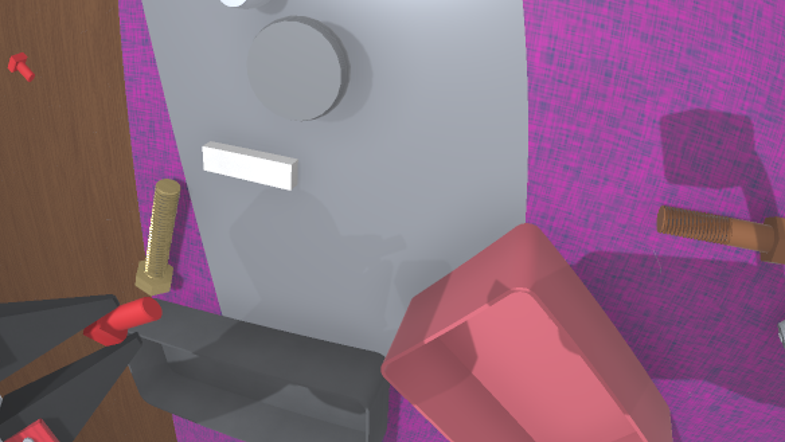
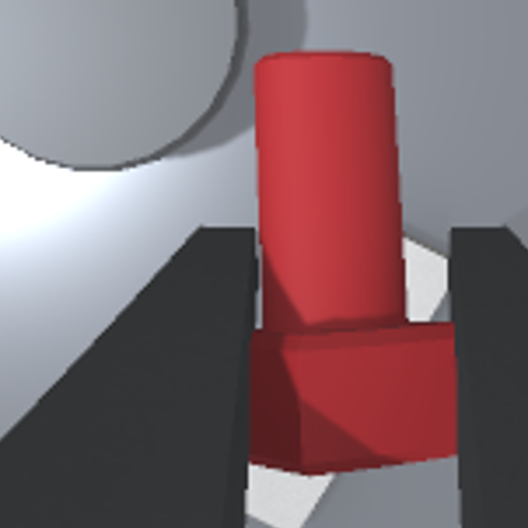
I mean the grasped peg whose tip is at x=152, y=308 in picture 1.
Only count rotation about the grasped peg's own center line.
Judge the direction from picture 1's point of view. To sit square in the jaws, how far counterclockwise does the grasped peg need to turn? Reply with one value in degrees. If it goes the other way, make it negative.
-32
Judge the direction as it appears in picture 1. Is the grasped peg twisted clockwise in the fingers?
No
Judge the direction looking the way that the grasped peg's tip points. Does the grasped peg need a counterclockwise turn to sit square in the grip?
Yes
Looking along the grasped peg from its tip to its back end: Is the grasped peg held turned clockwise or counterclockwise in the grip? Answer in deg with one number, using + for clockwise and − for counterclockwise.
-32
